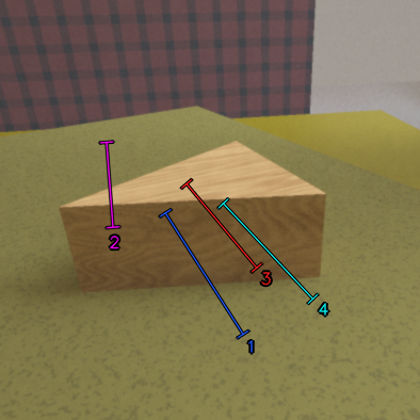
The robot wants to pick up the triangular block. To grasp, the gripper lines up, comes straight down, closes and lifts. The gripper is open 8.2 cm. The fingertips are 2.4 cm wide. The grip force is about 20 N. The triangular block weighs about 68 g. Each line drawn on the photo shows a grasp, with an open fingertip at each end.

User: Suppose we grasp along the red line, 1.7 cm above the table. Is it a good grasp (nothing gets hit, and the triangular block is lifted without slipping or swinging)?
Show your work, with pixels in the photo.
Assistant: Open fingertips: [186, 183] and [256, 267]
Way in: clear.
The fingers overlap it by 1.9 cm from their tips.
Width at the pads: 5.8 cm
Once gripped, the pads press on it about 25° from head-on.
Weight: about 68 g
Center of mass: [215, 216], 0.1 cm horizontally from the middle of where it's gripped
The pads can hold that.
Answer: Yes
